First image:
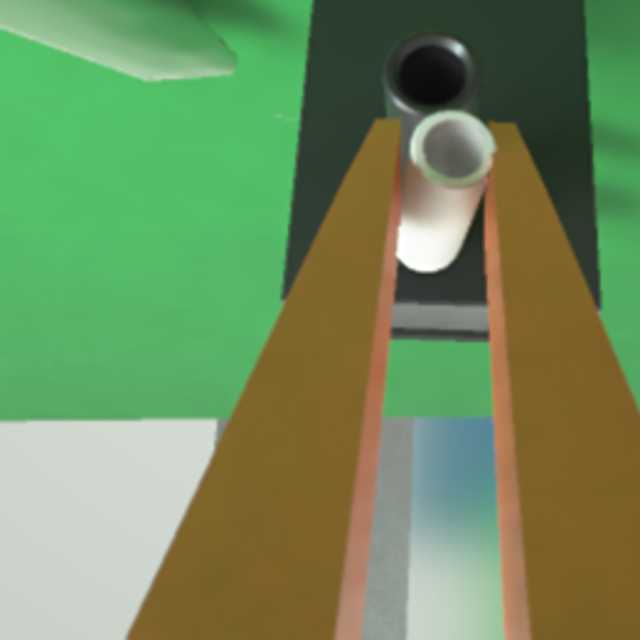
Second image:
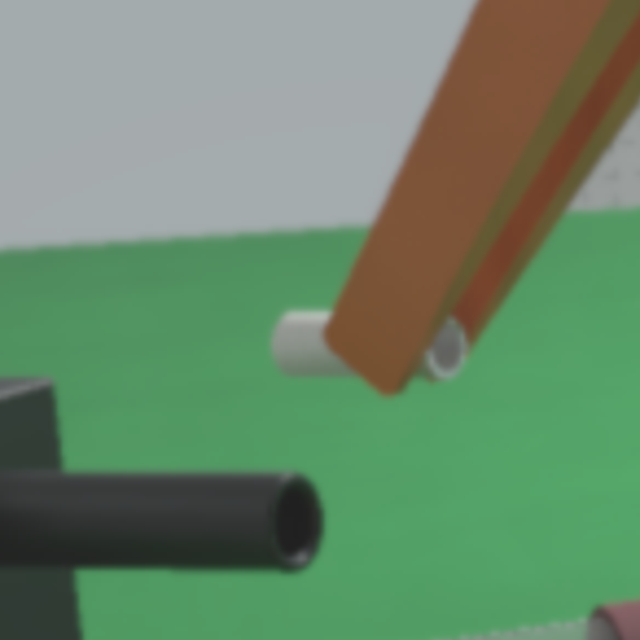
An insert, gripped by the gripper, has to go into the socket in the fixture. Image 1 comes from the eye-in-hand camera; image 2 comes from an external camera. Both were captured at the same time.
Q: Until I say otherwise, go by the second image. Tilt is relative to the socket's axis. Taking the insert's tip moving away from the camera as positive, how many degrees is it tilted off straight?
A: 6°
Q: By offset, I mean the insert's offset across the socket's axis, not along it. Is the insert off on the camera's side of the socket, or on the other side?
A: the camera's side
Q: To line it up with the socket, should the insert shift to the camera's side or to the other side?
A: the other side
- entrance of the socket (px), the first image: (432, 71)
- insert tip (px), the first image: (426, 236)
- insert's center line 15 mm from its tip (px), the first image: (441, 189)
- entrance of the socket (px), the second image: (297, 522)
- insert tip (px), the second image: (292, 345)
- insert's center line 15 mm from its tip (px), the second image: (381, 346)
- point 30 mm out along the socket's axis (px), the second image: (491, 525)
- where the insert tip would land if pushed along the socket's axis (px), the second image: (280, 345)
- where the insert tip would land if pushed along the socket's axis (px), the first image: (426, 242)
